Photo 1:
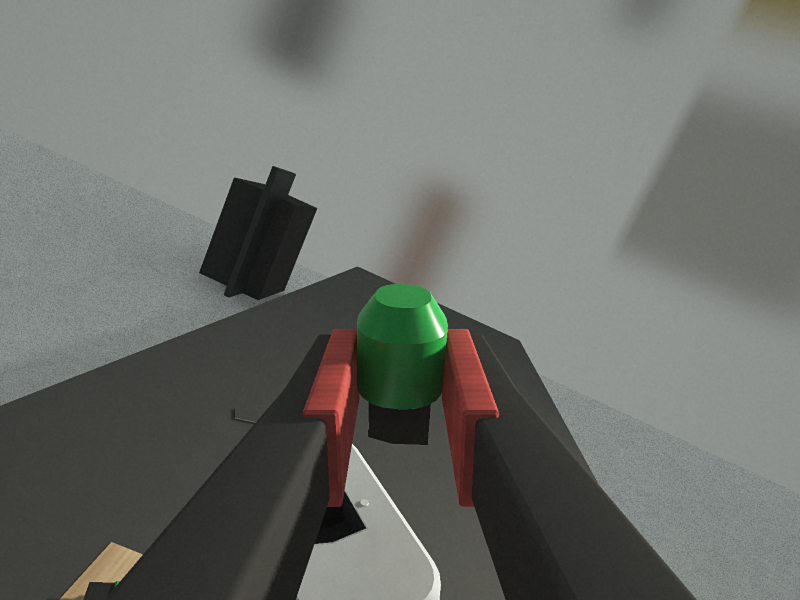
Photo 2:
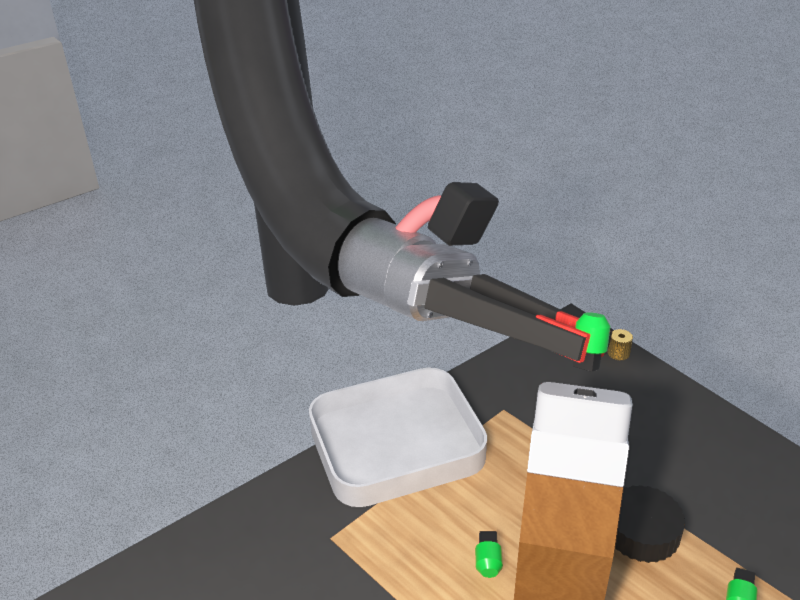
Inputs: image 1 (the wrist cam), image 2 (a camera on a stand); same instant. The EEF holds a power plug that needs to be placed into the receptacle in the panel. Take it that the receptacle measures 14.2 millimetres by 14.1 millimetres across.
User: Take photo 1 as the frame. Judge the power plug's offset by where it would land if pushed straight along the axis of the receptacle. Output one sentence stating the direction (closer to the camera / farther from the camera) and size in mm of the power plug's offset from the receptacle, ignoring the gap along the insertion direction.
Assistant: The power plug is 6.8 mm farther from the camera.
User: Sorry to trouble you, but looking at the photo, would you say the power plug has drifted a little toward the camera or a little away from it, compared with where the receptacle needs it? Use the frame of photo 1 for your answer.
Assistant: away
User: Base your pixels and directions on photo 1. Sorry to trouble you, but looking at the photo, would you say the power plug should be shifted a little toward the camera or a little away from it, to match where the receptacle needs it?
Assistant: toward
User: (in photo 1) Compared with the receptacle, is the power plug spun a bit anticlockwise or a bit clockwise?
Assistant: clockwise
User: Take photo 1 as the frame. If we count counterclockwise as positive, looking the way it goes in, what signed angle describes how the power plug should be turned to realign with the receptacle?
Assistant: 29°
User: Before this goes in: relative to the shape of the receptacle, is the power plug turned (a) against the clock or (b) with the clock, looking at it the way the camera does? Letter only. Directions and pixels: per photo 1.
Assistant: b
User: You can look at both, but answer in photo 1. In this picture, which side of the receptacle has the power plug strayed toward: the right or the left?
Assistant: It has strayed toward the right.
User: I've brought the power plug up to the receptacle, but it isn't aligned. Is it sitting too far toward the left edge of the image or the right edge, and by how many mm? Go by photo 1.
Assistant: The right edge, 16.7 mm
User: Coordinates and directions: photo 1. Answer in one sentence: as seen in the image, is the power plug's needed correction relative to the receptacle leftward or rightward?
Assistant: Its needed correction is leftward.
